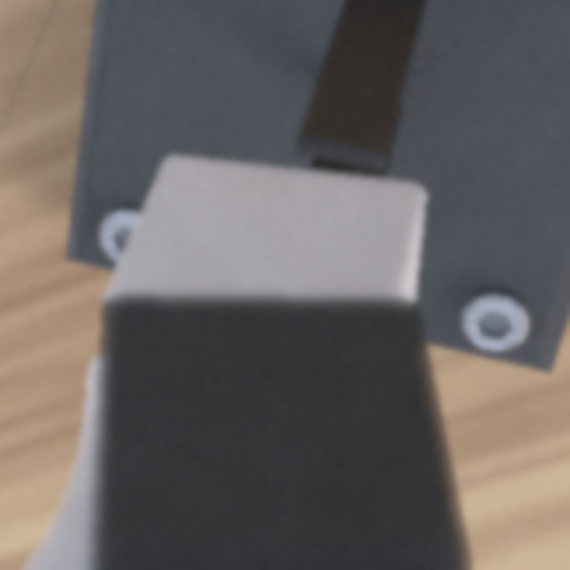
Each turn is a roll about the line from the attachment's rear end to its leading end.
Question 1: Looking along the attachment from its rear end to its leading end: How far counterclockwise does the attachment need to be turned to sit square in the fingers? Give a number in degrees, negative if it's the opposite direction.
0
